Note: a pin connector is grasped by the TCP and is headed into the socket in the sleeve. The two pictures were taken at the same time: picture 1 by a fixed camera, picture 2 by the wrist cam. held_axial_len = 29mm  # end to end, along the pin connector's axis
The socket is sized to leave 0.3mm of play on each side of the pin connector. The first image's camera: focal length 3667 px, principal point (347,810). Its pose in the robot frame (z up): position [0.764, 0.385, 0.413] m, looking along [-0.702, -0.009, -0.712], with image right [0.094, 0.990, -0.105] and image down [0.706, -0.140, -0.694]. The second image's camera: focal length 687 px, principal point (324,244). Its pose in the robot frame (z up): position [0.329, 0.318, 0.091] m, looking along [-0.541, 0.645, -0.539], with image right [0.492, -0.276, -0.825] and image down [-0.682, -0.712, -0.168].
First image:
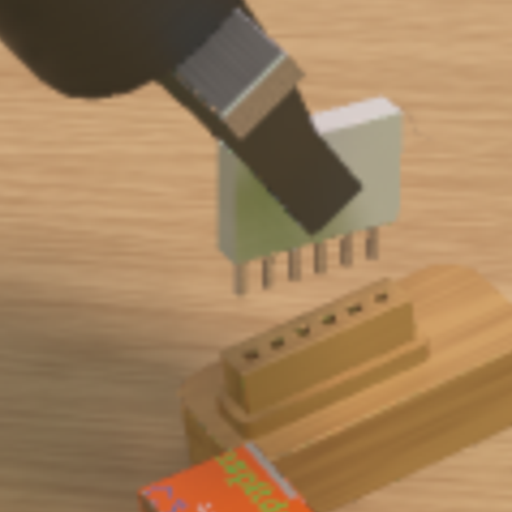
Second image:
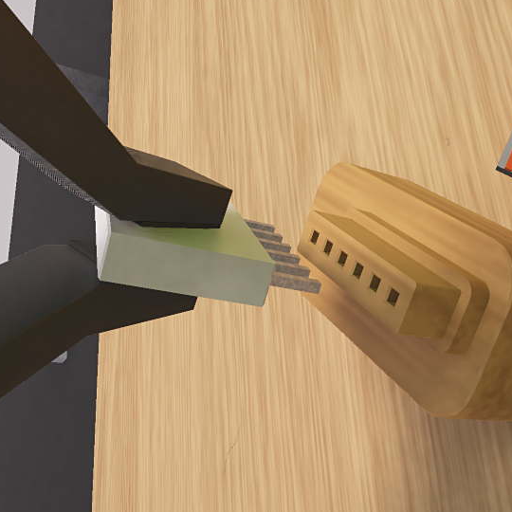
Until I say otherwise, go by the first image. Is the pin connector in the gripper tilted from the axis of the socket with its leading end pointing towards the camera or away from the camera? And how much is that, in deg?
Towards, 6 degrees
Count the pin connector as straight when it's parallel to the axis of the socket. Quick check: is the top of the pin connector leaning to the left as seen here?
No.
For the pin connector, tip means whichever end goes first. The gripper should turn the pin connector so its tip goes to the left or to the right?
So the tip goes to the right.
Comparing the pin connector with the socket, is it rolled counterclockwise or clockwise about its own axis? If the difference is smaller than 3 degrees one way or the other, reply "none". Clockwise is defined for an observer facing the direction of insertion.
none
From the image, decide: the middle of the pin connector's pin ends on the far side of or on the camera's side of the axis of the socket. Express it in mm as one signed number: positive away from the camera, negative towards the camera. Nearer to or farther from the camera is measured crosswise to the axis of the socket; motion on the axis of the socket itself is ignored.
0
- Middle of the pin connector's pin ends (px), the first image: (307,276)
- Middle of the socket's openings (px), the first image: (315,325)
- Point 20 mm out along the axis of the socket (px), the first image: (302,231)
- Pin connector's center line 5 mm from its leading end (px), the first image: (307,250)
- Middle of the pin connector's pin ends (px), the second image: (293,255)
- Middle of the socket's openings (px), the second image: (348,264)
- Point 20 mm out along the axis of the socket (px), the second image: (237,243)
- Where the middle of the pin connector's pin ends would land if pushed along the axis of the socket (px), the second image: (349,266)
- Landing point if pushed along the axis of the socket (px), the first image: (314,325)
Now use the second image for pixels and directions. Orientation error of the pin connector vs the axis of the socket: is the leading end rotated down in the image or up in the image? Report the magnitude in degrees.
Down, 1 degree
